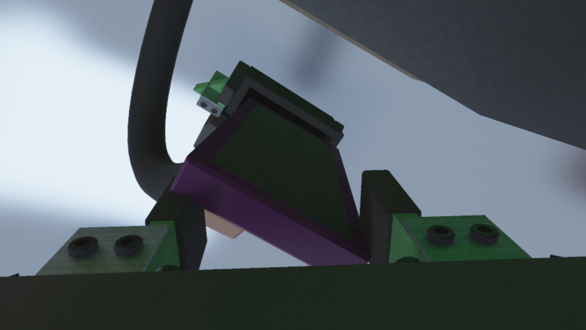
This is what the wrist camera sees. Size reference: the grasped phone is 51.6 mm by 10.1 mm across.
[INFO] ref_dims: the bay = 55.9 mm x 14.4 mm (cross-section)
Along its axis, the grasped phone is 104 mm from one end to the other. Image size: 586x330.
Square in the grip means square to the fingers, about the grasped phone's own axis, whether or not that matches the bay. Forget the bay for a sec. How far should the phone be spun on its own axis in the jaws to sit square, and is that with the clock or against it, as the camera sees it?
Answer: 31.0 degrees against the clock
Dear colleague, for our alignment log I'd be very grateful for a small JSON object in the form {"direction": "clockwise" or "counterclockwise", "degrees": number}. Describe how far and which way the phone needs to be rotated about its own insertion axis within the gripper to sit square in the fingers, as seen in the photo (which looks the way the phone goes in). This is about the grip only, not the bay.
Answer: {"direction": "counterclockwise", "degrees": 31.0}
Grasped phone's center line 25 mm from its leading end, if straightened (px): (292, 146)
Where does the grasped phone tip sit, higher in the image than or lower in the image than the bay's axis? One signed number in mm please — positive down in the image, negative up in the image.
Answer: -2.2
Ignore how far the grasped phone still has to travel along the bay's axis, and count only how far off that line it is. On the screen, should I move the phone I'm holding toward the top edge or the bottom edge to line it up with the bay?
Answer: bottom
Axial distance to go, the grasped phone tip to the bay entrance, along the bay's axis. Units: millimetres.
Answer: Can't tell exactly when looking along the axis: probably 20 to 42 mm. A look from the side would help.
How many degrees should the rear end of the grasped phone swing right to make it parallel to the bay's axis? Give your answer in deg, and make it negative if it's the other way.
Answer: 5.0
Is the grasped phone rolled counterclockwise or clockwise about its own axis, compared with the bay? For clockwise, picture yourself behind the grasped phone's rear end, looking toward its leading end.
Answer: Counterclockwise
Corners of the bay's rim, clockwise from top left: (249, 86), (333, 138), (319, 158), (236, 108)
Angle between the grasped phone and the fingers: 5.8°
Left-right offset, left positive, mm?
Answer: -1.4 mm
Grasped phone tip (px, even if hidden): (290, 131)
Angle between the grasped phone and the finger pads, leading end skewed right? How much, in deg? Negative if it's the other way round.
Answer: 5.0
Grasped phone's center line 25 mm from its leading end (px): (287, 144)
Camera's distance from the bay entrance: 21.5 cm
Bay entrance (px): (285, 123)
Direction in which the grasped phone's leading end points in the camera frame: [0.05, -0.29, 0.95]
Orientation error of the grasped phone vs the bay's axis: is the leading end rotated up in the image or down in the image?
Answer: Down
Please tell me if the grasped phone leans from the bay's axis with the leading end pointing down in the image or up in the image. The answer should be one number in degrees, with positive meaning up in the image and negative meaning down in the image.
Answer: -3.0
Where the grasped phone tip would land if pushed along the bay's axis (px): (288, 119)
